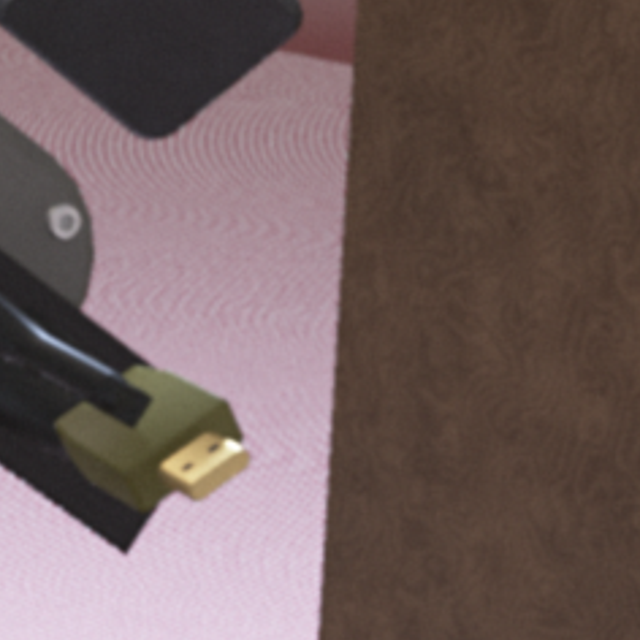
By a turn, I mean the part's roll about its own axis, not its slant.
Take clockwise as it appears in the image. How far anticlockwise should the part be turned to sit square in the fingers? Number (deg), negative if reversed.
25
